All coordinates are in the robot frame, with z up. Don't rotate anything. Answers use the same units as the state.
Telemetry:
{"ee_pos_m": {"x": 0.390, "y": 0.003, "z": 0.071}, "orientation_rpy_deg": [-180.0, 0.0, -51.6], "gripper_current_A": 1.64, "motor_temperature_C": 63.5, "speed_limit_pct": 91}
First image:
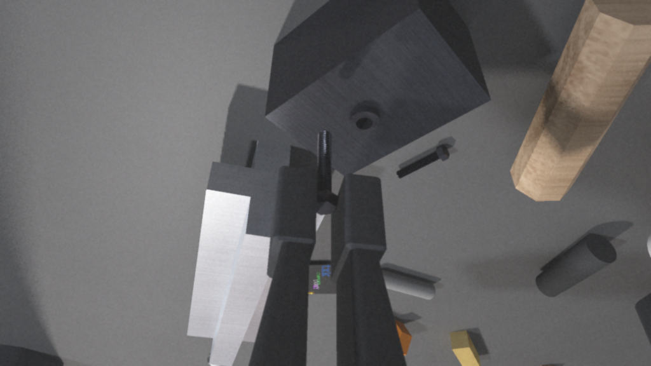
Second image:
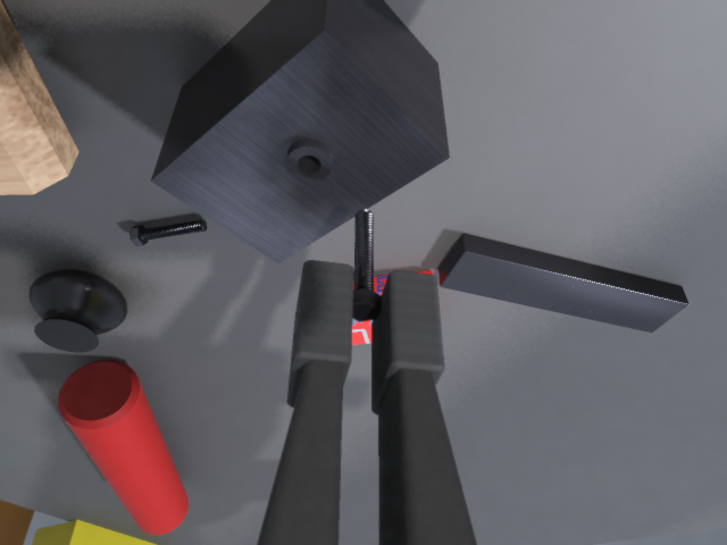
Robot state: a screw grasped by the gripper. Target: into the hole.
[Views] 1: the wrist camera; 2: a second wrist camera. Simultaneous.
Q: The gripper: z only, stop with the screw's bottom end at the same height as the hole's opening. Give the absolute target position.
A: {"x": 0.390, "y": 0.003, "z": 0.064}
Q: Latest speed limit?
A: 91%
